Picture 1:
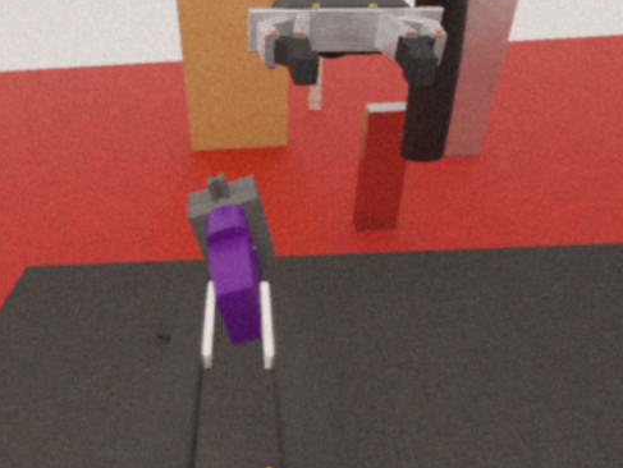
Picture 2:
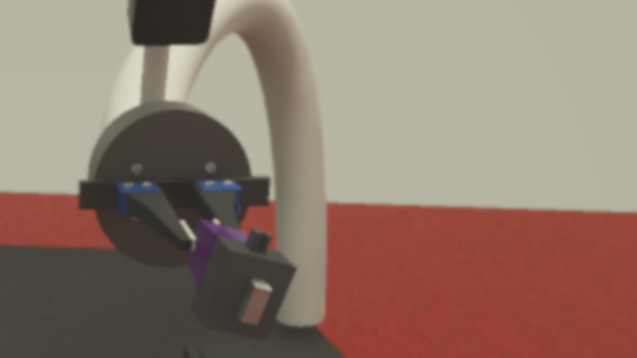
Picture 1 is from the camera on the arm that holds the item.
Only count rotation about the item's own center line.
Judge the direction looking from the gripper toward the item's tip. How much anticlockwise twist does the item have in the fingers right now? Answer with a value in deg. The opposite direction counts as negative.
17
